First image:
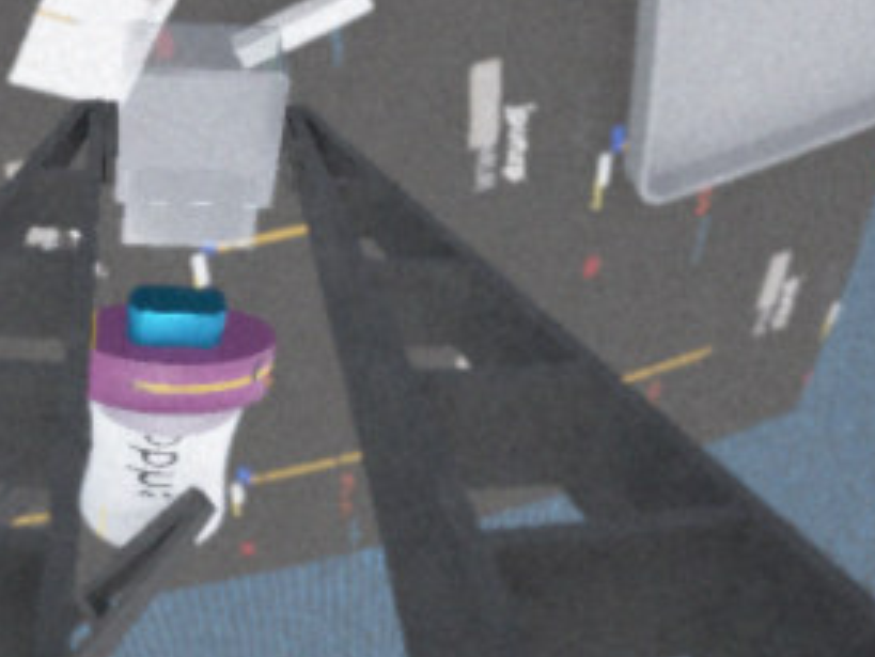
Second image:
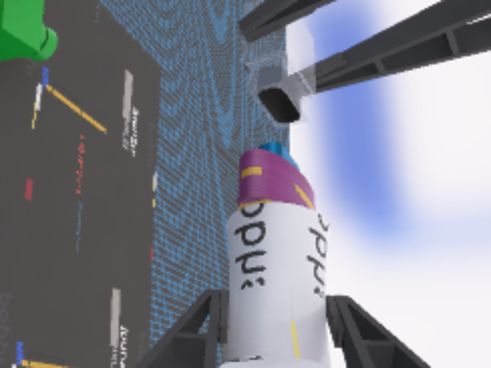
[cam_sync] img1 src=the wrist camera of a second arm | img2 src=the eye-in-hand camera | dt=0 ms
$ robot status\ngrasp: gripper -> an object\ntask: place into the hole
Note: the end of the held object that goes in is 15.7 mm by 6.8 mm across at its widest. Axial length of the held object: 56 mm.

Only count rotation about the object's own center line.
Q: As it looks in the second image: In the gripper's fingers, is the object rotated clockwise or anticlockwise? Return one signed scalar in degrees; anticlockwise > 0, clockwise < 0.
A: 28
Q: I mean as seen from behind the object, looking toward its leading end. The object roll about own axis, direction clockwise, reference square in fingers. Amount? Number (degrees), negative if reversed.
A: -28
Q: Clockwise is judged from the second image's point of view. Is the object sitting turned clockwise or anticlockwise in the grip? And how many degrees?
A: 28° anticlockwise
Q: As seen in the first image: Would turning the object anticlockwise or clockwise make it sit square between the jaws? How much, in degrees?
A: 28° anticlockwise
